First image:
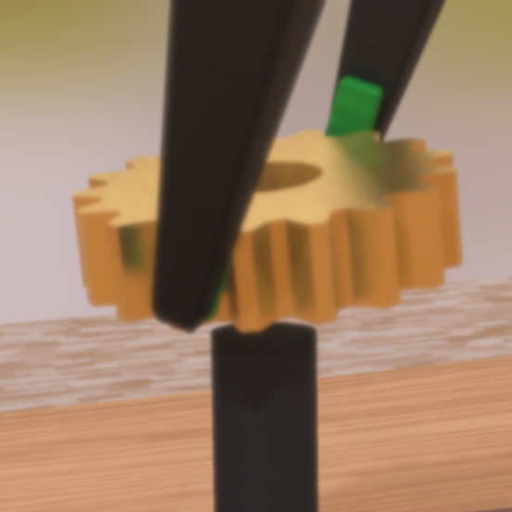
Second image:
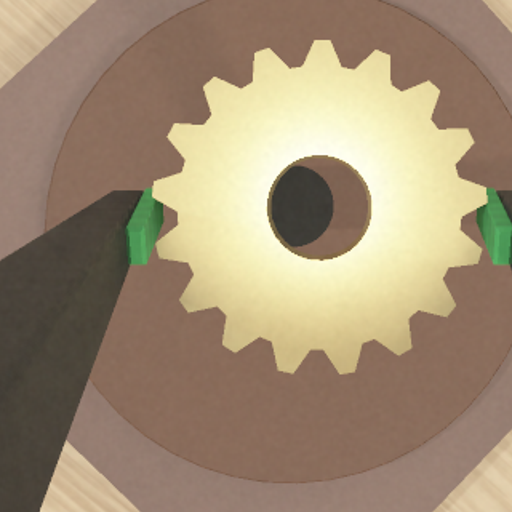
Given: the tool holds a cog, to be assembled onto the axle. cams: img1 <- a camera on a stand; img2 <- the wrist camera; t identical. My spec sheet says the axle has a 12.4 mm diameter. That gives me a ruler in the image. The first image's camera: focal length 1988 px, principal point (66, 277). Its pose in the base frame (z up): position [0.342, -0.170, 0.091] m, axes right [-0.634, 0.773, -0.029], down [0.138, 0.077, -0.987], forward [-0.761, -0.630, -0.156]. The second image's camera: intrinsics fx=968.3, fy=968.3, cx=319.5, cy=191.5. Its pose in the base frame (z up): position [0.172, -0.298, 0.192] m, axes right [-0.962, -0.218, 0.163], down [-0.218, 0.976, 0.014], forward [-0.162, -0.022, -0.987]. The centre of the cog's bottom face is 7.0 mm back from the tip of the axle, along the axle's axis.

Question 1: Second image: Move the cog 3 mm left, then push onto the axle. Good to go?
No. Tilt the cog's back end 9° right, pivoting on its leading end. Then make that move, and slide it straight on.
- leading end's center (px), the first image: (270, 268)
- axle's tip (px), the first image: (263, 331)
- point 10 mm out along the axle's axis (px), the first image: (262, 246)
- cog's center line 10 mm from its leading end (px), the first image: (263, 187)
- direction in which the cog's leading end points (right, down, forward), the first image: [0.12, 0.95, 0.29]
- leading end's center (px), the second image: (319, 206)
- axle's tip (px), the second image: (293, 206)
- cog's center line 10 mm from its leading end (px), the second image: (319, 207)
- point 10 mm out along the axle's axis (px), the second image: (303, 208)
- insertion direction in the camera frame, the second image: [-0.16, -0.01, 0.99]
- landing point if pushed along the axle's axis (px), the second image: (312, 205)
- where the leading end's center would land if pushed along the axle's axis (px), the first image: (271, 326)
